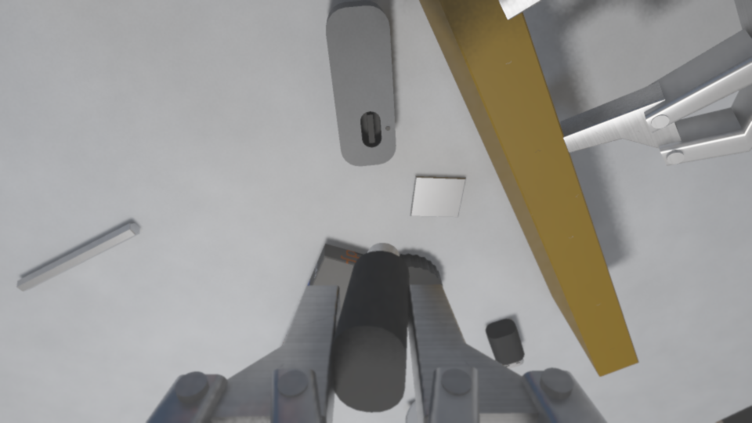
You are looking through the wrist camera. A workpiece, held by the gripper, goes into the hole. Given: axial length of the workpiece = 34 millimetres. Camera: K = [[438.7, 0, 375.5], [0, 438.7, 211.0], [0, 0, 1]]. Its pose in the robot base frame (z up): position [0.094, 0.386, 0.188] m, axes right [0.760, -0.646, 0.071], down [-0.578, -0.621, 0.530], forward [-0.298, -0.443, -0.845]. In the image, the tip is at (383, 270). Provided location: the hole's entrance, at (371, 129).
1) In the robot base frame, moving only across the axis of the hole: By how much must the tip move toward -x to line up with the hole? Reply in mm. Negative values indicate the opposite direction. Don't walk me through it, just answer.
-2.4
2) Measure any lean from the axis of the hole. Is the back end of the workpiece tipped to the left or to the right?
left
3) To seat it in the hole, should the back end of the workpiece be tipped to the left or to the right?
right
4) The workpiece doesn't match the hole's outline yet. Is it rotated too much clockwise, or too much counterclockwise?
It's rotated too much clockwise.
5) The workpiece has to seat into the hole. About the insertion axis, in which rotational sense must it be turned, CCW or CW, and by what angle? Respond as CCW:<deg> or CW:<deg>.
CCW:4
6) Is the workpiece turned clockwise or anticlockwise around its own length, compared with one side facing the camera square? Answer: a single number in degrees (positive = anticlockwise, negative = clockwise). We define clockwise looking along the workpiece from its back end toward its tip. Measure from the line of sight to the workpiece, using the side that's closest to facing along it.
7
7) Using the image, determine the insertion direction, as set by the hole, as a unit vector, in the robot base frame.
[0.00, 0.00, -1.00]
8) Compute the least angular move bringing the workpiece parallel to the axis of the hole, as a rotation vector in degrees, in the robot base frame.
[14, 0, 0]
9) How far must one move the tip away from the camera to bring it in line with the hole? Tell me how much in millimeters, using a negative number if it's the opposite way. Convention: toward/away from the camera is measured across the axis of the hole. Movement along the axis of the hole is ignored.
-0.3
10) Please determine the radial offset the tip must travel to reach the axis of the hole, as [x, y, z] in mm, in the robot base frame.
[2.4, -1.3, 0.0]
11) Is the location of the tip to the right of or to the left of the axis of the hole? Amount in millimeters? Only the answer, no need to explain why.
Left, 2.7 mm
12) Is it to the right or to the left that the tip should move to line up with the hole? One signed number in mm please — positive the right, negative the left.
2.7
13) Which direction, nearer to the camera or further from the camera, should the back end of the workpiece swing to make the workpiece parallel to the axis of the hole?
Further
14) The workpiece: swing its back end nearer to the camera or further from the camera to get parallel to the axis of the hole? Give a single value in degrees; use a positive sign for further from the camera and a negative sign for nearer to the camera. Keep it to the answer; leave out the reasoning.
11
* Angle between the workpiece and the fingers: 9°
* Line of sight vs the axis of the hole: 22°
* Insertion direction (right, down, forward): [-0.07, -0.53, 0.85]
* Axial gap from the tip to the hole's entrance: 90.3 mm
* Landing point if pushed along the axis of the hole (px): (364, 131)
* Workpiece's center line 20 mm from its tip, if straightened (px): (391, 333)
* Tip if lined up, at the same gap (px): (394, 268)
